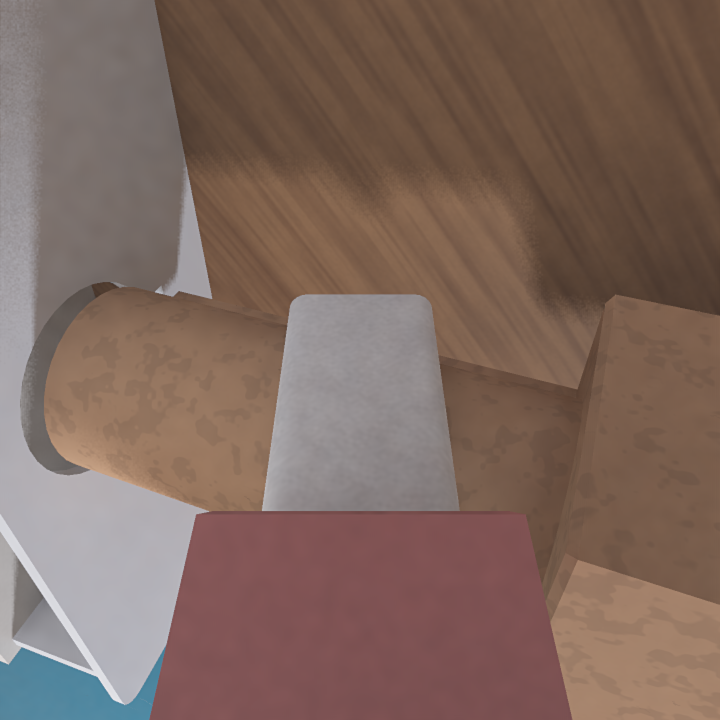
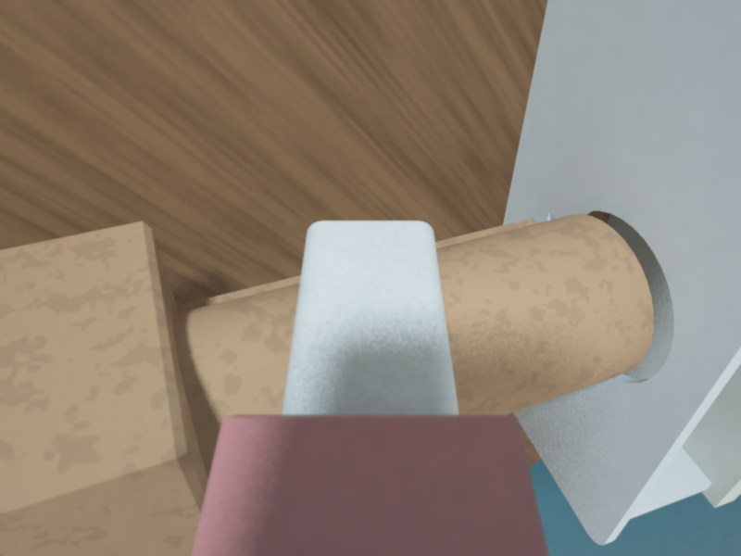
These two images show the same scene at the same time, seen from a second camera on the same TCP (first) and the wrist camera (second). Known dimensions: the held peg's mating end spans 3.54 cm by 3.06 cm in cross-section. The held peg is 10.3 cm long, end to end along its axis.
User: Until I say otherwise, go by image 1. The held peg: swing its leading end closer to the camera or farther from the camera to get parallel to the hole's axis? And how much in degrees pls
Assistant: Closer, 1°
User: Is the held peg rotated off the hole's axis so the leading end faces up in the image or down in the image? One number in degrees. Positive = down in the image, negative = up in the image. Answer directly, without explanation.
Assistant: -2
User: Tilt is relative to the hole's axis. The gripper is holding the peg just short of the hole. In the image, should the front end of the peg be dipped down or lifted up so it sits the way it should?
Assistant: down
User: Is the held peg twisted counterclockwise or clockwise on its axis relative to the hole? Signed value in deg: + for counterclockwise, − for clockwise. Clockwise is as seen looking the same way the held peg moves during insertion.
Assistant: 1
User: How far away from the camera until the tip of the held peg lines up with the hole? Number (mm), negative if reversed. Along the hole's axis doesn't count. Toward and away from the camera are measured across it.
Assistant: -1.0
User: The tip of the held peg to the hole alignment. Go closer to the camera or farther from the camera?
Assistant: Closer
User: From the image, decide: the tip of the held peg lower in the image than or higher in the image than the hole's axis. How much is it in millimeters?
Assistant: Higher, 1.1 mm
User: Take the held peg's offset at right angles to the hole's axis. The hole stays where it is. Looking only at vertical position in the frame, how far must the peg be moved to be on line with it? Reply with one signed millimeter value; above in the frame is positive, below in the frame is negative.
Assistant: -1.1 mm
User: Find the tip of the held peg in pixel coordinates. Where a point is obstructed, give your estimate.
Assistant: [115, 376]
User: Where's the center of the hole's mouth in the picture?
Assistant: [97, 378]
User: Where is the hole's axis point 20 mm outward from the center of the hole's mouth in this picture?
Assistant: [204, 406]
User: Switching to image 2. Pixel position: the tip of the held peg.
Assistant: [589, 294]
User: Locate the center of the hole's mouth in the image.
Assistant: [605, 297]
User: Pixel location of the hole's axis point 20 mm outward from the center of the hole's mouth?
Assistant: [509, 323]
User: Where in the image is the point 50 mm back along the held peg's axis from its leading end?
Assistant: [334, 371]
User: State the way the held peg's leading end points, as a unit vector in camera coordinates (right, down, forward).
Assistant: [0.93, -0.24, 0.27]
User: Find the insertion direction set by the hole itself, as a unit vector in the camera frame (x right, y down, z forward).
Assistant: [0.95, -0.22, 0.23]
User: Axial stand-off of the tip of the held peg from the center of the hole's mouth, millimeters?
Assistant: 2.4 mm
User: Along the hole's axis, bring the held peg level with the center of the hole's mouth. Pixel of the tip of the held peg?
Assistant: [600, 291]
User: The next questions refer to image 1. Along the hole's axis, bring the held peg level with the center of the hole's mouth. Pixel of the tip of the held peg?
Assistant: [103, 373]
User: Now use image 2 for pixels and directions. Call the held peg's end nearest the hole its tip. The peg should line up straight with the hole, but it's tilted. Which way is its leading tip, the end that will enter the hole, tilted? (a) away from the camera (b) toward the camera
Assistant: a
